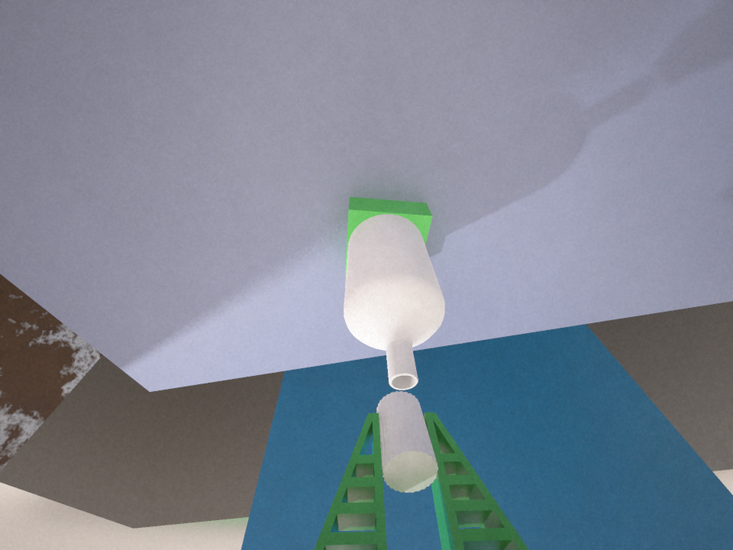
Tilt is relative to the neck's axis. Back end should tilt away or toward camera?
away
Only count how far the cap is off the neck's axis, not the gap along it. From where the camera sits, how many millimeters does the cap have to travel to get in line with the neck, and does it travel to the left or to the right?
4 mm, to the right
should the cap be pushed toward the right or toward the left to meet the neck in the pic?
toward the right
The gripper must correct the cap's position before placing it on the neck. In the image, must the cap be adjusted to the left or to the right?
To the right
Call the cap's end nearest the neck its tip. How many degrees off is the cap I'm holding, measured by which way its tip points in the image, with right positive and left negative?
-4°
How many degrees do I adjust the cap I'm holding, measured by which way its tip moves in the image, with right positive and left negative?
4°
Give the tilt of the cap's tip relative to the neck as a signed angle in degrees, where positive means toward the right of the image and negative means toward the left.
-4°
